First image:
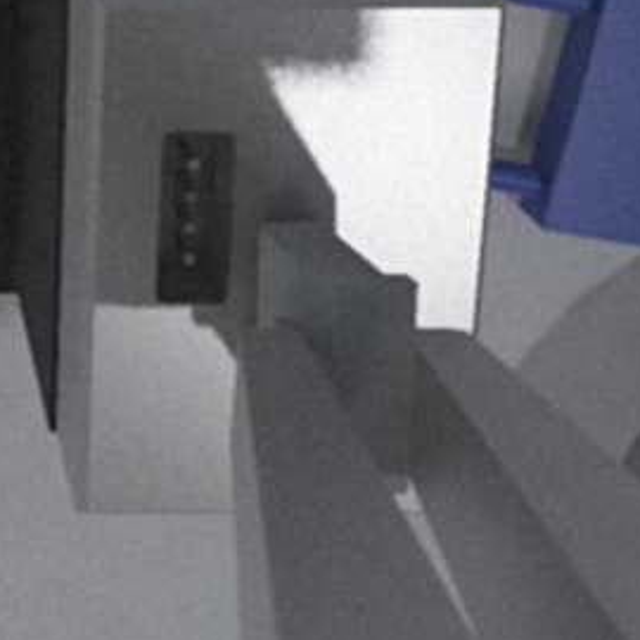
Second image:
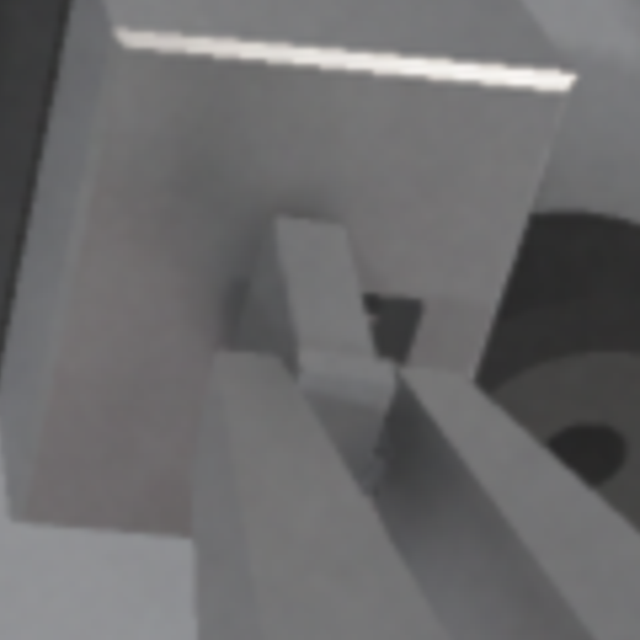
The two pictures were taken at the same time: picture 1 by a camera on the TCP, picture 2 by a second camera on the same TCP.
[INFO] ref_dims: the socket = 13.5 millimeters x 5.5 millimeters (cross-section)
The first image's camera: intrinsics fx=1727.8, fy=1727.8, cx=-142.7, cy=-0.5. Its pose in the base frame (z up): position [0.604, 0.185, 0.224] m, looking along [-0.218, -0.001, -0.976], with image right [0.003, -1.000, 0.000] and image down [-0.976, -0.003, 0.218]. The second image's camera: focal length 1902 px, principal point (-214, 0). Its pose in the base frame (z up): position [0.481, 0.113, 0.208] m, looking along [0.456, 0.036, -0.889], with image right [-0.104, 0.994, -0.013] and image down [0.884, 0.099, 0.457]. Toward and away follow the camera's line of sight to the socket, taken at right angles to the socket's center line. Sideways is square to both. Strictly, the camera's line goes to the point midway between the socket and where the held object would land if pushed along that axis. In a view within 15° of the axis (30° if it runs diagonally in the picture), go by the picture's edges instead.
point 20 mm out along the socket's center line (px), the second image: (449, 586)
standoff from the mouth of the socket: 0.7 mm
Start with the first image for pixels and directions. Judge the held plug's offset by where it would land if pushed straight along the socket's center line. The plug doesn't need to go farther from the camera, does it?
No, it doesn't.
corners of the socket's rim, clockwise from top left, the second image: (347, 291), (427, 299), (378, 453), (302, 446)
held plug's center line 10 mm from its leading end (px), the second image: (304, 395)
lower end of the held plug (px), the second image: (284, 294)
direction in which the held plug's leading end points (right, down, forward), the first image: [-0.08, -0.16, 0.98]
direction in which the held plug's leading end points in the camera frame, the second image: [0.10, -0.50, 0.86]
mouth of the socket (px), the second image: (363, 374)
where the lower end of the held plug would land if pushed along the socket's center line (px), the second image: (282, 288)
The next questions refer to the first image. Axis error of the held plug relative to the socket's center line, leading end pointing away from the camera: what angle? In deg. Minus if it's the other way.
+0.2
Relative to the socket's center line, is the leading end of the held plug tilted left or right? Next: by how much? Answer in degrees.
left, 5.8°
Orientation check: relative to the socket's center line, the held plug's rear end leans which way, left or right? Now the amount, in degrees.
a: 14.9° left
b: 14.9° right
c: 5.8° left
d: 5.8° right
d
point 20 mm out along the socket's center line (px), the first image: (256, 328)
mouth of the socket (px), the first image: (195, 219)
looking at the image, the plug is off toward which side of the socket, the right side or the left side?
the right side
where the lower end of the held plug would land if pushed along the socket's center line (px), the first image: (286, 301)
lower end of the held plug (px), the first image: (288, 305)
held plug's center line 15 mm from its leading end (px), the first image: (363, 381)
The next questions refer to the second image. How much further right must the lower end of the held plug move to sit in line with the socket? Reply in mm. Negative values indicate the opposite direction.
+3.0
